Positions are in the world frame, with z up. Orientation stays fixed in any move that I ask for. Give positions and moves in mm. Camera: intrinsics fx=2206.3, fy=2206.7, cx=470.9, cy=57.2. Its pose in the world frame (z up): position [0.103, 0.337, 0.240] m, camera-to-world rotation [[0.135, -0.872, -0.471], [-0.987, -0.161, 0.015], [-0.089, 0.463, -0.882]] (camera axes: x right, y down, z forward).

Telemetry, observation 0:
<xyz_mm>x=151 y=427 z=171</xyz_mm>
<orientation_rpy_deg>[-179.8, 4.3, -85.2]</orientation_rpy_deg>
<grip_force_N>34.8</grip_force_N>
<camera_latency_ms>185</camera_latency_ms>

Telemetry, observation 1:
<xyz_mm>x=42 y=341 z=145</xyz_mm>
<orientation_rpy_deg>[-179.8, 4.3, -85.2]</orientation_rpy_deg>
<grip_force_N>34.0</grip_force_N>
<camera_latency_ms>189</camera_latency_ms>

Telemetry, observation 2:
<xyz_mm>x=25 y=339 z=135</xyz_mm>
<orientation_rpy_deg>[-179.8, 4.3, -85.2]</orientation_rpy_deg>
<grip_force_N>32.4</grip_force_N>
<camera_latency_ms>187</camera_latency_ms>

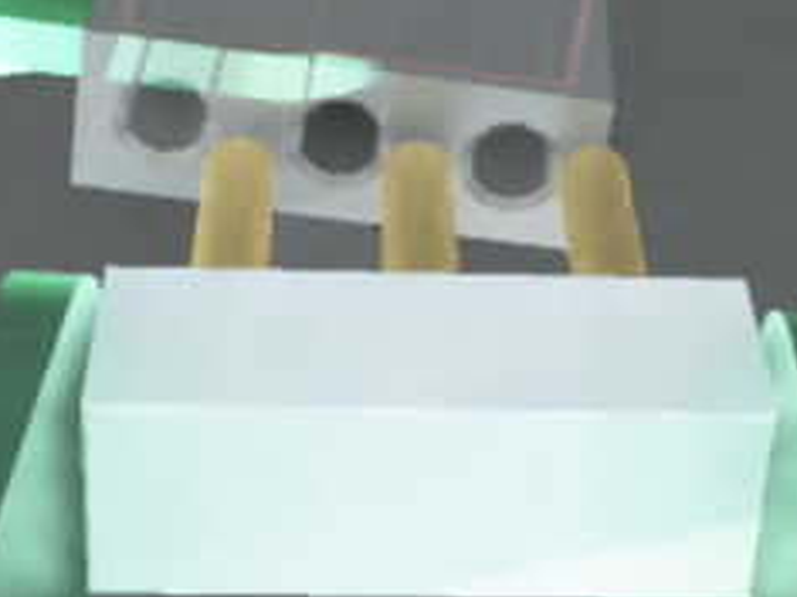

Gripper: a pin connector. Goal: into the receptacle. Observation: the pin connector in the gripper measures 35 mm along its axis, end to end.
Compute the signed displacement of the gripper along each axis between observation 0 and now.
x=-126 y=-88 z=-36
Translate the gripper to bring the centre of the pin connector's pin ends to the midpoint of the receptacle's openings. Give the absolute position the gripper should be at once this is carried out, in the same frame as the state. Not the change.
x=25 y=345 z=134
